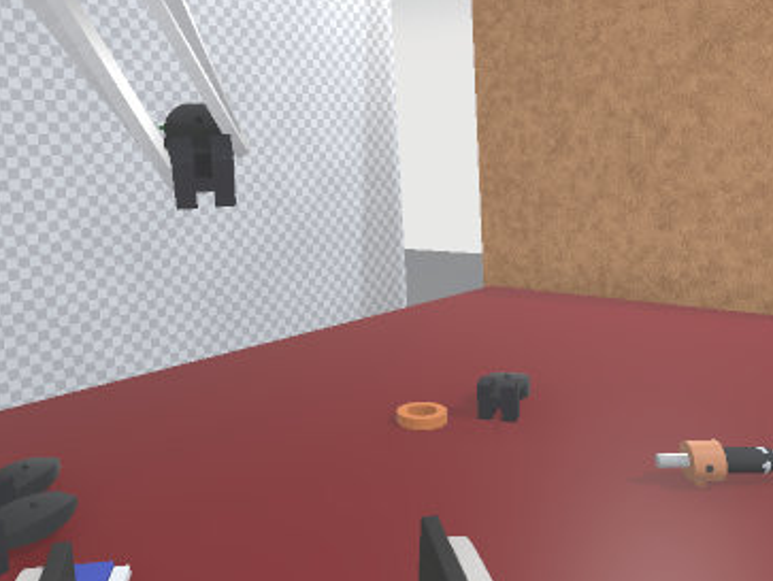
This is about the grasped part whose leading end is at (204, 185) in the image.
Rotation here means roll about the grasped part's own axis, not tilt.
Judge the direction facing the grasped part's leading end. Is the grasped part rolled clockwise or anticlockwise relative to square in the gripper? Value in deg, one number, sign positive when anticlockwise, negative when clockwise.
-28

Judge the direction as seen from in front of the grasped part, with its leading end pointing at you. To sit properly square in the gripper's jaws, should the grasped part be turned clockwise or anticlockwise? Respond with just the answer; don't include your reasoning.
anticlockwise

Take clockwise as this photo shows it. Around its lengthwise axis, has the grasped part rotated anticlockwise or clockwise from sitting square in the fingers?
clockwise
